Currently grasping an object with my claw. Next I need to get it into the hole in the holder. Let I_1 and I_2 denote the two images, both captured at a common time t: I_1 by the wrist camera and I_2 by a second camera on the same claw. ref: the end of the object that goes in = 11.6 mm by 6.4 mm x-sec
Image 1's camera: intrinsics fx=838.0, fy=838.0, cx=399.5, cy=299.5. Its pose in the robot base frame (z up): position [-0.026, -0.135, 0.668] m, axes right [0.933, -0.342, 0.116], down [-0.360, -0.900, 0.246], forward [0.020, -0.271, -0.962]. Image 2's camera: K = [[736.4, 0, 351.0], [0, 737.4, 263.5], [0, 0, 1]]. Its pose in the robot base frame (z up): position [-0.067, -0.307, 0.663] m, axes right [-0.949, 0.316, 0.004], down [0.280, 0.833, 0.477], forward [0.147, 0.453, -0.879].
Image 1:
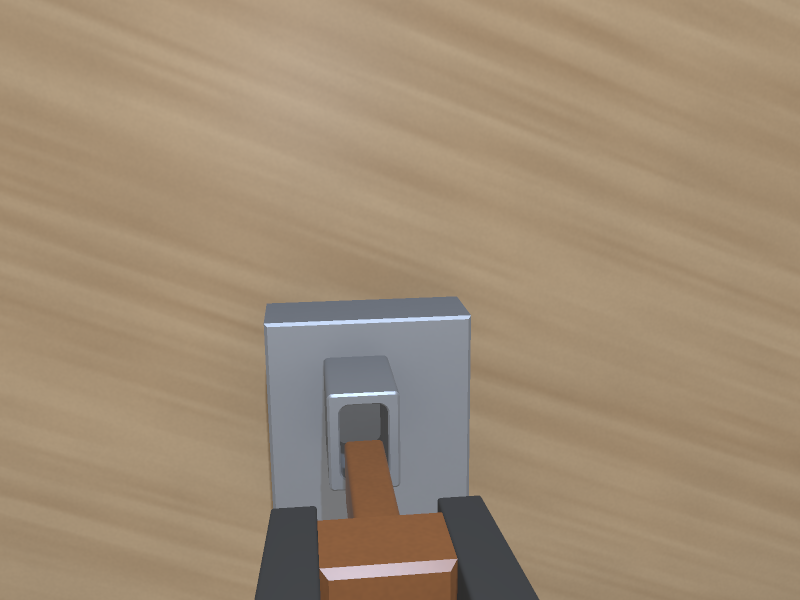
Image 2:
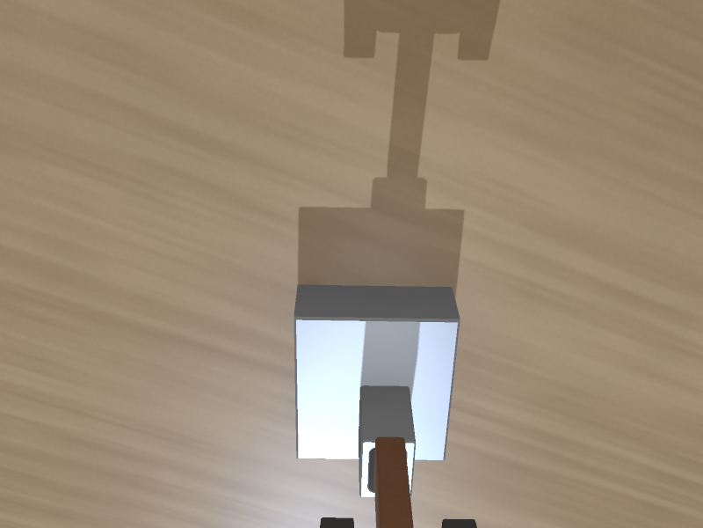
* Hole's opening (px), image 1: [364, 442]
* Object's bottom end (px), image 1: [364, 473]
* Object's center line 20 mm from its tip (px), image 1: [374, 535]
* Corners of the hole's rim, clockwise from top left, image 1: [339, 406], [387, 403], [388, 477], [341, 480]
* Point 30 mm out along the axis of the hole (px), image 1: [381, 536]
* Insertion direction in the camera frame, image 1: [-0.12, -0.25, 0.96]
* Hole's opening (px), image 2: [387, 470]
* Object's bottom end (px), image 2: [389, 457]
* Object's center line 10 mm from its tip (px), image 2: [391, 491]
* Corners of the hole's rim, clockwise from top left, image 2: [370, 448], [406, 448], [403, 492], [368, 492]
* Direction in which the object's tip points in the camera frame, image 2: [0.00, -0.48, 0.88]
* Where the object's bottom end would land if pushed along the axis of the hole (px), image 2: [388, 453]
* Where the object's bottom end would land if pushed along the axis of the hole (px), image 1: [363, 470]

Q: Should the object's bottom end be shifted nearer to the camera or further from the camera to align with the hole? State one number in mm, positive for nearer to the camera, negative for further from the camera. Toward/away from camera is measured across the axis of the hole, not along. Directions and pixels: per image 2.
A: -5

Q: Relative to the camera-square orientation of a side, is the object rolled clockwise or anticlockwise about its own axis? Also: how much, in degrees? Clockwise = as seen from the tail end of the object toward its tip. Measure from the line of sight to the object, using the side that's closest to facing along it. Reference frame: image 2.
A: 5.6 deg clockwise

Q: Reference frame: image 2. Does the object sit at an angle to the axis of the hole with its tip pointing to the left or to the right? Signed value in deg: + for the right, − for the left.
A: 0.0

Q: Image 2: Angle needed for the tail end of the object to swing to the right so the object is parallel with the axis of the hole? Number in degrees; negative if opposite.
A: 0.0

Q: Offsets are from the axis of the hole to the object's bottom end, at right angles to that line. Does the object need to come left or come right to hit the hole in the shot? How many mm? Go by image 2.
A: Left, 1 mm

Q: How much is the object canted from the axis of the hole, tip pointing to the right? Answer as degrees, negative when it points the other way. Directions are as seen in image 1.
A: 0.0
